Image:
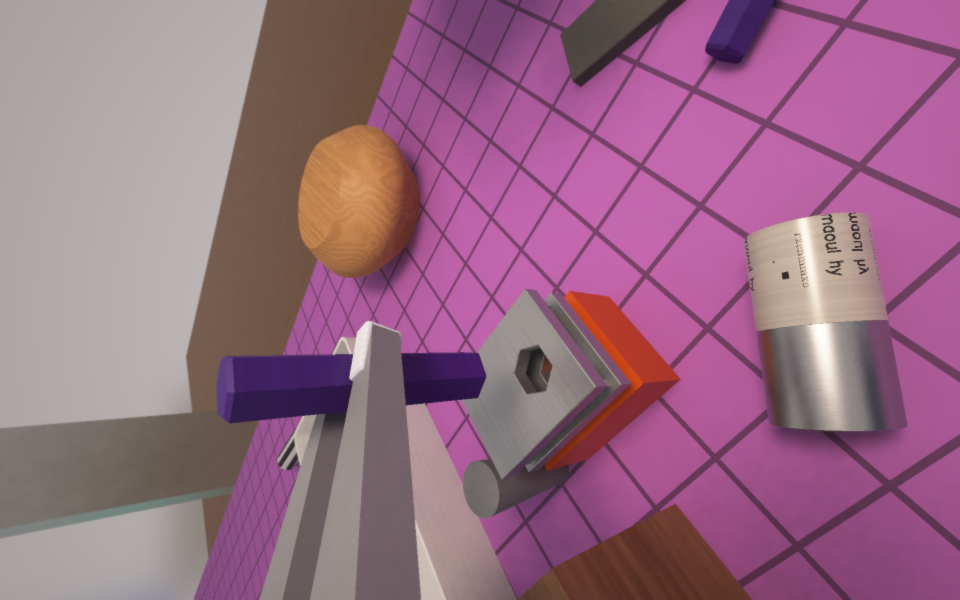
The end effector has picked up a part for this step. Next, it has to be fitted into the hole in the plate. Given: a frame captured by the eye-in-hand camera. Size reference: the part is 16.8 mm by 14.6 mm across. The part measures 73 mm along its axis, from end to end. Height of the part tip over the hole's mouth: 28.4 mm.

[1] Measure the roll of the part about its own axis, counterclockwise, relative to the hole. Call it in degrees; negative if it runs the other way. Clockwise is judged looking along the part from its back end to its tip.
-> -13

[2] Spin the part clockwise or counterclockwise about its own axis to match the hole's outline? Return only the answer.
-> counterclockwise

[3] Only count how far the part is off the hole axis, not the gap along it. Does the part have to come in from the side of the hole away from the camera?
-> Yes

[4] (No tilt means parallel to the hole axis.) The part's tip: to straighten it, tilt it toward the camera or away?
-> Away, by 3°.

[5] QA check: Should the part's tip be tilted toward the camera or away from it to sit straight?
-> The tip should be tilted 3° away from the camera.
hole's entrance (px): [531, 370]
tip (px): [473, 374]
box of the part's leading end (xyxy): [461, 355, 485, 393]
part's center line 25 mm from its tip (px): [407, 378]
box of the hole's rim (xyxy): [514, 346, 550, 393]
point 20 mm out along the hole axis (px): [493, 371]
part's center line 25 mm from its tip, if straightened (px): [409, 377]
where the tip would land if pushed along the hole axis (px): [530, 371]
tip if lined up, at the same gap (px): [474, 372]
